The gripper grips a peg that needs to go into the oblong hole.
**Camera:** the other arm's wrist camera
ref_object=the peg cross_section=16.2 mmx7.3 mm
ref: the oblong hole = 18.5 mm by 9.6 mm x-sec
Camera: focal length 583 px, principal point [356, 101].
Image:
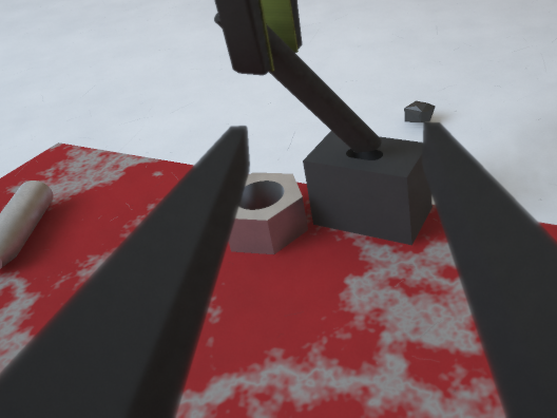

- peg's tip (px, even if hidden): [367, 145]
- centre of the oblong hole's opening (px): [364, 153]
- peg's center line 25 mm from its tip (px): [336, 115]
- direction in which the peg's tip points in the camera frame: [0.56, 0.58, 0.59]
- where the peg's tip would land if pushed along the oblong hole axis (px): [368, 154]

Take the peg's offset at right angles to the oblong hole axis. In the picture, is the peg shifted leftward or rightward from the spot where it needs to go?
It's shifted rightward.

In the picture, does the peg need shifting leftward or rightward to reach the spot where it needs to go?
It needs shifting leftward.

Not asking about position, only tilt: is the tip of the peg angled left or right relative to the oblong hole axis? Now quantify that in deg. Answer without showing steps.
29° right

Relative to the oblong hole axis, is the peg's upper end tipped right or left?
left

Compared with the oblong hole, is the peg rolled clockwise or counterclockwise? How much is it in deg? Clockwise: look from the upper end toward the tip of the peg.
1° counterclockwise

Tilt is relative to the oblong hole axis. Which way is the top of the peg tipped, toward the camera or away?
toward
